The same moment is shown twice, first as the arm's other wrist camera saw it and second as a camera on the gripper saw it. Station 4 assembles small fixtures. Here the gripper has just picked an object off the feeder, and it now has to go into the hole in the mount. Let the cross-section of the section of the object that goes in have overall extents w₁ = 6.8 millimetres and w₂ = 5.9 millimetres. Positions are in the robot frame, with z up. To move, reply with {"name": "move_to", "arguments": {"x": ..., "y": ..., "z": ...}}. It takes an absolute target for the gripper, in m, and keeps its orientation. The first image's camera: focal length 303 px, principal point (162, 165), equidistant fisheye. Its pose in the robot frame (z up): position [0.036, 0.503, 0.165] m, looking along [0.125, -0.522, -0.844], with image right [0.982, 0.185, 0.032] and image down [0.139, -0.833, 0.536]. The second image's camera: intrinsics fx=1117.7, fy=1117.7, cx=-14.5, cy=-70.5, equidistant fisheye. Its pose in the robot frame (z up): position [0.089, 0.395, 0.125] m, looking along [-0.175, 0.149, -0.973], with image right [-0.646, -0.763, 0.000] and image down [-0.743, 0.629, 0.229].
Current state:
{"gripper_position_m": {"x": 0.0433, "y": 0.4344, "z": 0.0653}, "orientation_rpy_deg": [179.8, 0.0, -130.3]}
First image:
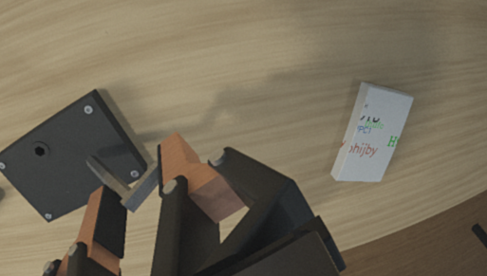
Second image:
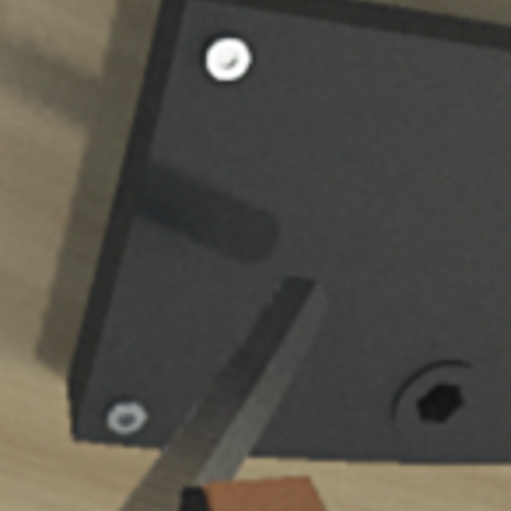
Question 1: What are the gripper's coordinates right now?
{"x": 0.0433, "y": 0.4344, "z": 0.0653}
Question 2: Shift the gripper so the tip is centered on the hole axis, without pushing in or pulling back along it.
{"name": "move_to", "arguments": {"x": 0.0107, "y": 0.4308, "z": 0.0653}}
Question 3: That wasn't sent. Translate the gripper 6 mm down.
{"name": "move_to", "arguments": {"x": 0.0433, "y": 0.4344, "z": 0.0593}}
